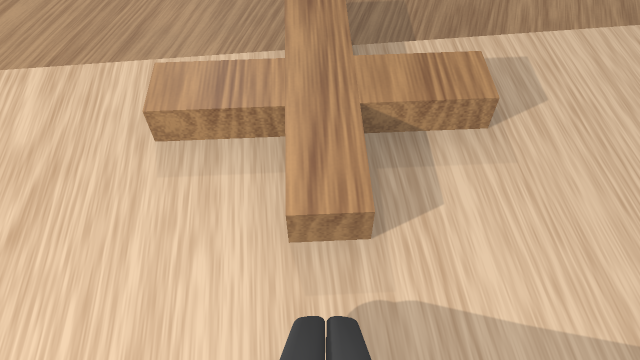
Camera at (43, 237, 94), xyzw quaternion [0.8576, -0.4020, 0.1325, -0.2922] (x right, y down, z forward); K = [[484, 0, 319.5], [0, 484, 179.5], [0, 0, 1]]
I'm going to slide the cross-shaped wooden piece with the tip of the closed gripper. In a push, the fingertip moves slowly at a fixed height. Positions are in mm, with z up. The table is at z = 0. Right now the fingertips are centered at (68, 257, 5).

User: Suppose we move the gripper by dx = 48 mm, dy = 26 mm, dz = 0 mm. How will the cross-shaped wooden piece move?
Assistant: It slides, and turns counterclockwise by about 15° (seen from above).

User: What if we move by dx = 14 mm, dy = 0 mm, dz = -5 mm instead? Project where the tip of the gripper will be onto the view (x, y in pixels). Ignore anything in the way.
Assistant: (368, 290)

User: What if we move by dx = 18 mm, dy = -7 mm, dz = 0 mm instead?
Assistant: (411, 286)
